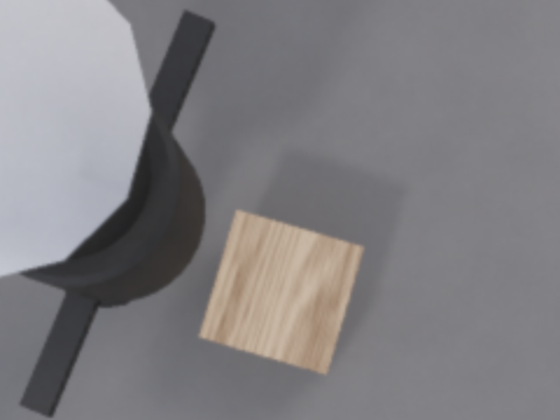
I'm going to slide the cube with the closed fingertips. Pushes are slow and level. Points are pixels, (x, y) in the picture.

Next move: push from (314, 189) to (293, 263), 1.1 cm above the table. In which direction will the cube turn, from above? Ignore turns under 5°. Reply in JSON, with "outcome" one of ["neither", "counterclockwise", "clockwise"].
{"outcome": "neither"}
